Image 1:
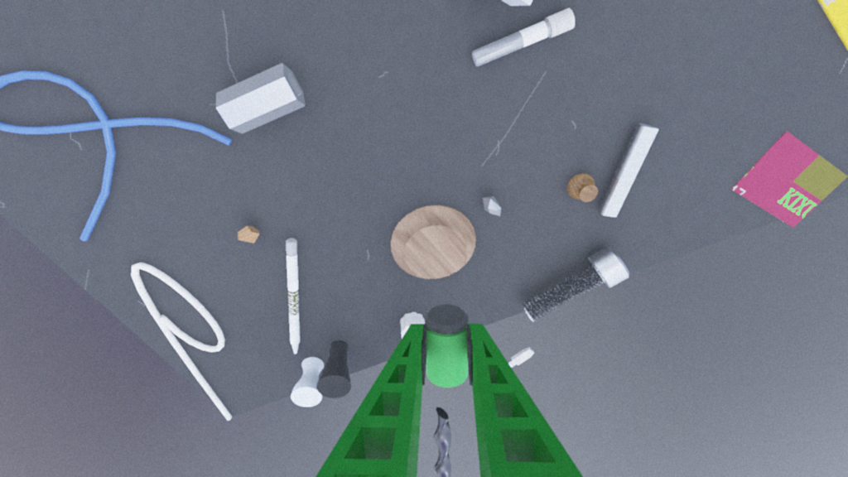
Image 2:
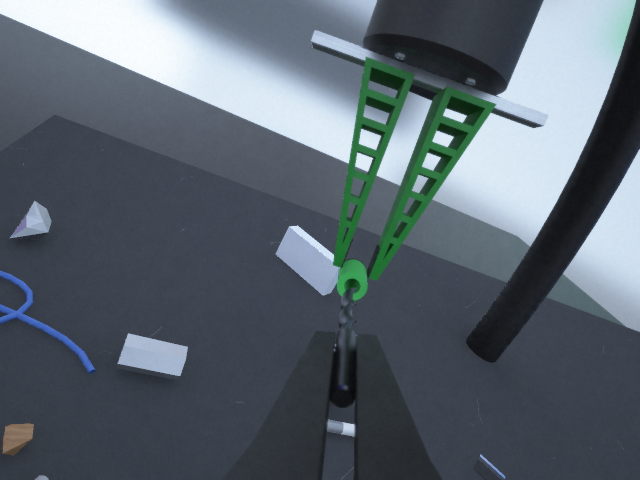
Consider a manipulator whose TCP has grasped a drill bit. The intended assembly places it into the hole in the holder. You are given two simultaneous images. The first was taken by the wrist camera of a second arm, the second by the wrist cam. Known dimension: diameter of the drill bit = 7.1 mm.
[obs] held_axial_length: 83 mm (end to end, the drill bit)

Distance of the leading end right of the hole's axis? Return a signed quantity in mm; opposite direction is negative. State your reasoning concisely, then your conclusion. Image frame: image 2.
Leading end at [349, 292], hole at [352, 286]
Gap along the axis ≈ 17.3 mm
Pushed straight in, it lands at [350, 279]
Its miss has a component of 2.2 px left
Scale that way ≈ 2.02 px/mm
Offset = 2.2 / 2.02 = 1.1 mm
Answer: -1.1
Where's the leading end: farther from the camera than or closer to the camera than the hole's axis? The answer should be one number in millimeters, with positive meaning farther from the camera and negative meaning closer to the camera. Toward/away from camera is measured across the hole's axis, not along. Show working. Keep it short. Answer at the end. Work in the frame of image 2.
Image 2: leading end at [349, 292], hole at [352, 286]
Image 1: leading end at [442, 413], hole at [447, 372]
Let g be the gap along the axis, d the offset away from image 2's camera, and s the offset to the right in image 2
s ≈ -1.1 mm
In image 2 it looks 2.7 mm out along the axis: 0.34 g + 0.94 d + 0.01 s = 2.7
In image 1 it looks 14.8 mm out along the axis: 0.74 g - 0.64 d + 0.21 s = 14.8
Solving: g = 17.4 mm, d = -3.4 mm
Answer: -3.4
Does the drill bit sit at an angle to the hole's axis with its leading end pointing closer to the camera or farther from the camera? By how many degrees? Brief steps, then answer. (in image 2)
Leading end at [349, 292]
50 mm back along its center line: [346, 342]
If it were straight, that would be at [347, 343]
The difference has a component of 0.9 px closer to the camera
At about 2.65 px/mm, that's 0.9 / 2.65 = 0.3 mm
Its rear end leans asin(0.3 / 50) = 0° that way
Answer: 0°
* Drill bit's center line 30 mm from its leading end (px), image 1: [442, 467]
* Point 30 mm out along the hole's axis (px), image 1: [447, 431]
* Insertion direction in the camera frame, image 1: [-0.03, -0.92, -0.39]
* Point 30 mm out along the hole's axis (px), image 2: [351, 310]
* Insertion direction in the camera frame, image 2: [0.08, -0.24, 0.97]
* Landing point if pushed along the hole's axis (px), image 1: [441, 377]
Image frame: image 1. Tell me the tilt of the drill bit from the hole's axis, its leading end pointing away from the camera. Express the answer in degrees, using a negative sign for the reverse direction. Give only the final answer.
0
